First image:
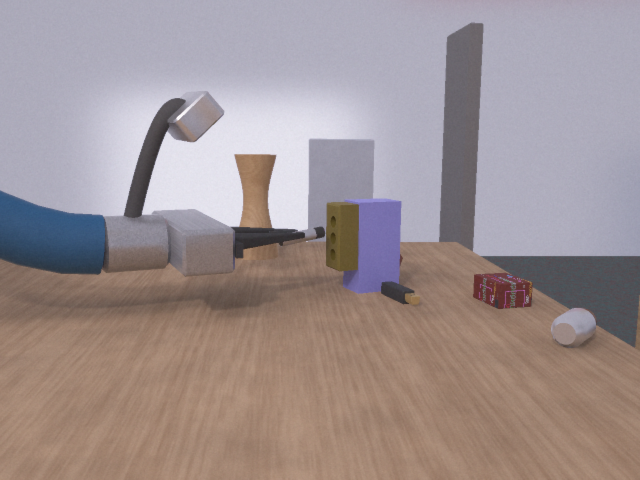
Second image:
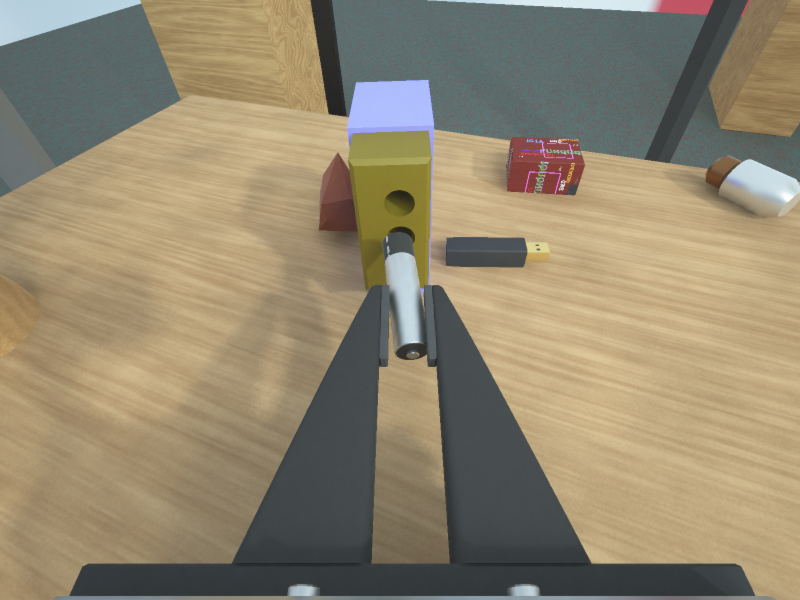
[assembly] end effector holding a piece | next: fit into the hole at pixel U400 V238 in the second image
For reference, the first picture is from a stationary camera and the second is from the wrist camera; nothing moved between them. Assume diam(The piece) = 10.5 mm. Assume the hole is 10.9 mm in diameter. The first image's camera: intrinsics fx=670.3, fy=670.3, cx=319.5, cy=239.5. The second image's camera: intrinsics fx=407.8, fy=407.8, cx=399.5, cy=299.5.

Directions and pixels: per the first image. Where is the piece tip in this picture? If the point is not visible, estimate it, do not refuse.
(322, 231)
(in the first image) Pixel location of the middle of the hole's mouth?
(333, 238)
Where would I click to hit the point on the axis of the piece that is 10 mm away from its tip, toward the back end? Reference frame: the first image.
(313, 233)
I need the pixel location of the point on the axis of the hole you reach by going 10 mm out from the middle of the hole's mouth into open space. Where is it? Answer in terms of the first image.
(323, 238)
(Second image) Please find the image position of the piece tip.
(397, 242)
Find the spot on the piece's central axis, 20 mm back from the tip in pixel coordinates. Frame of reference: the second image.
(403, 286)
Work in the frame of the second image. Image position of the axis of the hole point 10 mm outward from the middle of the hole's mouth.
(400, 255)
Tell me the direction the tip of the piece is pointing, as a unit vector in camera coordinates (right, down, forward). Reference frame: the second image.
[-0.10, -0.80, 0.59]
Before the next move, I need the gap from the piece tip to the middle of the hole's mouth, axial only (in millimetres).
10
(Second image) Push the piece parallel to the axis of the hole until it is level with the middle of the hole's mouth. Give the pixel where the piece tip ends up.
(397, 224)
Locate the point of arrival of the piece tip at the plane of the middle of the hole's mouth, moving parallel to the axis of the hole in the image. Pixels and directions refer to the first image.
(332, 231)
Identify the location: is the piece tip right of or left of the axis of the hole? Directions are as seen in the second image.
left
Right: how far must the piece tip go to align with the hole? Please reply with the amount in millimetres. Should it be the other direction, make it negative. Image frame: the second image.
1
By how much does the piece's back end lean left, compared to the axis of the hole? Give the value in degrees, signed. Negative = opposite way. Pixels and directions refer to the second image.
-6
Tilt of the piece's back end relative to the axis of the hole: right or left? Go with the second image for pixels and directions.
right
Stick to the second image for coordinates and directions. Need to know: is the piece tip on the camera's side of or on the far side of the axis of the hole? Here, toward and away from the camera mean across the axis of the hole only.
camera's side
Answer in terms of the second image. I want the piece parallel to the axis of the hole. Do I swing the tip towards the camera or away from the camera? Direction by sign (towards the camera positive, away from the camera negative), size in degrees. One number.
-7
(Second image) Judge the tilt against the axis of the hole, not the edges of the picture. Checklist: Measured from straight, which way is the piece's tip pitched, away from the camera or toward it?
The tip is pitched 7° toward the camera.
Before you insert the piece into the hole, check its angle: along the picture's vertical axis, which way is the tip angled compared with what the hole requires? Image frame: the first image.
Up
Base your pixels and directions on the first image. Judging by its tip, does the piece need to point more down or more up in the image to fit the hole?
down
